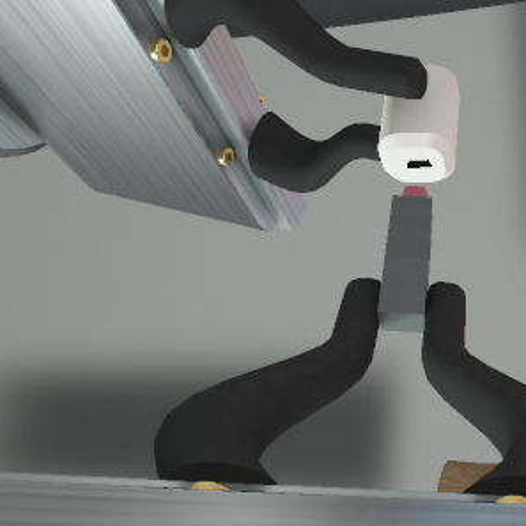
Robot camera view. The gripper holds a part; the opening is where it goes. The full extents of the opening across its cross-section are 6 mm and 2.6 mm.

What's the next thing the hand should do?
Twist the part 7° counterclockwise, as seen from its rear end. Shift the part 4.0 mm farther from the camera. Then guide it straight in.
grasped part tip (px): (415, 189)
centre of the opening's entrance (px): (419, 163)
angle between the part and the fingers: 27°
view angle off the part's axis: 53°
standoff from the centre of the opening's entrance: 9.9 mm
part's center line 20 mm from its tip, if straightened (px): (406, 273)
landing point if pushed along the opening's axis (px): (418, 151)
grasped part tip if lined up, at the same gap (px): (415, 200)
